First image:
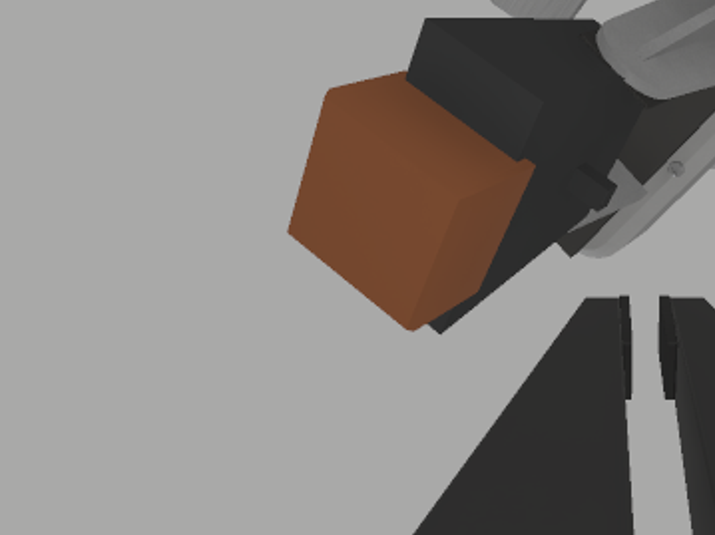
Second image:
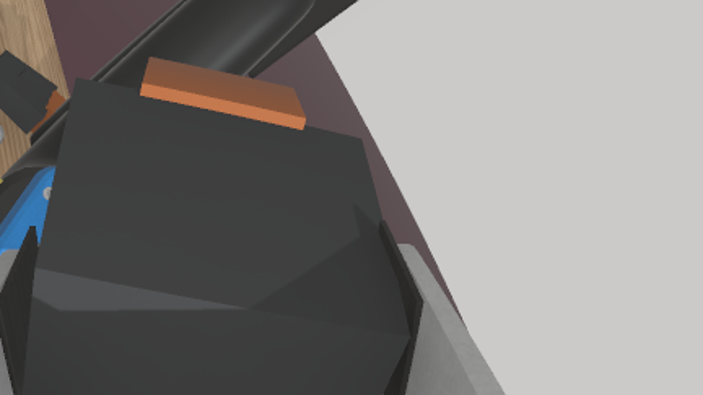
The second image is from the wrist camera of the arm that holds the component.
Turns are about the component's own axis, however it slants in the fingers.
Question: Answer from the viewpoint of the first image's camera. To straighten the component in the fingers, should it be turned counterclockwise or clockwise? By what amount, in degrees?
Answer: 14 degrees clockwise
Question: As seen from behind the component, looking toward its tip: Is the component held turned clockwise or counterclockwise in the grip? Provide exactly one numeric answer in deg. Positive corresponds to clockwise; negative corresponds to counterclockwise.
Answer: +14
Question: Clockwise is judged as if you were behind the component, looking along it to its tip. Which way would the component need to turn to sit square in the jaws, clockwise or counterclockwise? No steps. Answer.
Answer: Counterclockwise
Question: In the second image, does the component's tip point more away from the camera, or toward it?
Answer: Away
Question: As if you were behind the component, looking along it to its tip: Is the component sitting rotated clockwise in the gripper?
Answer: Yes
